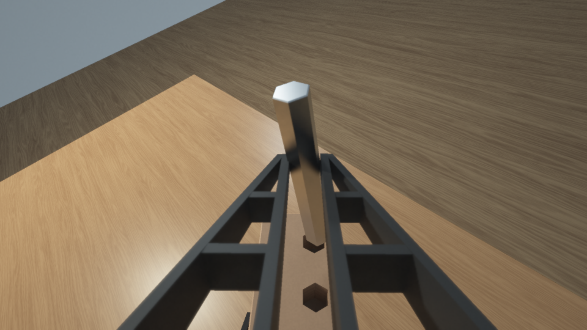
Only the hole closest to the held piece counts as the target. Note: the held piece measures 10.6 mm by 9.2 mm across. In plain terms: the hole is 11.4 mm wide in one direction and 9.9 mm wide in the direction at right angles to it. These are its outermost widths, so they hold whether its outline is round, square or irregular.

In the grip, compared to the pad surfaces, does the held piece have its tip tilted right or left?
Right
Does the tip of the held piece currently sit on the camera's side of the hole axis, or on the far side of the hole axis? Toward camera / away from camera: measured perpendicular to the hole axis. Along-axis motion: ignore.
Camera's side
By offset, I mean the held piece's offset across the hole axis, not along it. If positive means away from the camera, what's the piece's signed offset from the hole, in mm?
-1.9 mm
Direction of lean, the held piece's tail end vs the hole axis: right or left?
Left
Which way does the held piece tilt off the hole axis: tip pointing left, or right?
Right
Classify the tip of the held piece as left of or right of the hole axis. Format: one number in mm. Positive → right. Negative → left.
1.7
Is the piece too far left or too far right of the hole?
right
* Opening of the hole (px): (314, 241)
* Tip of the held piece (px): (318, 235)
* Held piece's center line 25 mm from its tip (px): (311, 197)
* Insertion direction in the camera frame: [0.03, 0.71, 0.70]
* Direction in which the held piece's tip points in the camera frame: [0.16, 0.71, 0.68]
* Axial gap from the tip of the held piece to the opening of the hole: 8.4 mm
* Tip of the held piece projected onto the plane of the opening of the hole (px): (317, 245)
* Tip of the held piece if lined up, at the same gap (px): (314, 231)
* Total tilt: 8°
